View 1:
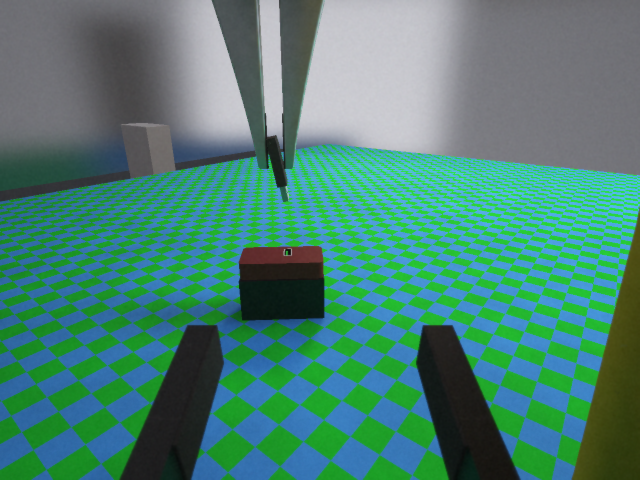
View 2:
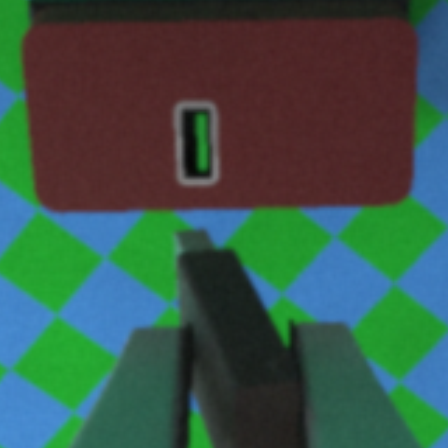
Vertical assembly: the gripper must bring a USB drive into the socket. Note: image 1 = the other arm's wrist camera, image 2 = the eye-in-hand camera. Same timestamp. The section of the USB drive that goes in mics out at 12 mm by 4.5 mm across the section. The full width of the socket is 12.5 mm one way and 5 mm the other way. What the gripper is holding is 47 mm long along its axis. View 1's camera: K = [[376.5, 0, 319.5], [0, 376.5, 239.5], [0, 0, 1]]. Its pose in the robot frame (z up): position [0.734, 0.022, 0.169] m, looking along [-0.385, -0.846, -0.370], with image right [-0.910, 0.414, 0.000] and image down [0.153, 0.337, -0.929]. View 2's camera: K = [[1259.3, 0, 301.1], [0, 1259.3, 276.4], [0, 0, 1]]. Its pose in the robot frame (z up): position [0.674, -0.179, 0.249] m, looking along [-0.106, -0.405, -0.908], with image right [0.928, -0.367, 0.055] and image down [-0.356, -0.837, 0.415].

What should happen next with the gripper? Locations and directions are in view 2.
Tilt the USB drive's rear end 10.8° left and 2.1° to the far side, pivoting on its tip. Shift the USB drive 3.9 mm to the near side. Then slide it straight in.
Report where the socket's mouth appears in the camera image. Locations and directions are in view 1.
(287, 252)
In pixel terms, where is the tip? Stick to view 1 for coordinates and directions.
(286, 199)
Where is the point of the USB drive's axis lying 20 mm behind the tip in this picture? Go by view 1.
(280, 174)
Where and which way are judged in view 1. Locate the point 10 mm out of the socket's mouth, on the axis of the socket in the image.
(287, 240)
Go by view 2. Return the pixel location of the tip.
(191, 269)
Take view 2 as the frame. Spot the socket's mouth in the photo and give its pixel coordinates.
(196, 143)
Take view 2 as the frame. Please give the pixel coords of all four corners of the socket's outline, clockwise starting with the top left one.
(180, 107), (210, 107), (213, 179), (183, 179)
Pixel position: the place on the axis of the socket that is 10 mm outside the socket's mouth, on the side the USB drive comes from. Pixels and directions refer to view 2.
(195, 163)
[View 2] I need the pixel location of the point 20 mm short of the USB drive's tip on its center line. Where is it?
(219, 332)
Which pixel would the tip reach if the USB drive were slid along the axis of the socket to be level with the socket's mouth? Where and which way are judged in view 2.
(197, 166)
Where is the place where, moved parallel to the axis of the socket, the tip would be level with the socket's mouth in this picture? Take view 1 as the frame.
(287, 250)
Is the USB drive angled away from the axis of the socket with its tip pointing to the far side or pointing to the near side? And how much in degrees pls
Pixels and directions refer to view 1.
0.6° to the far side
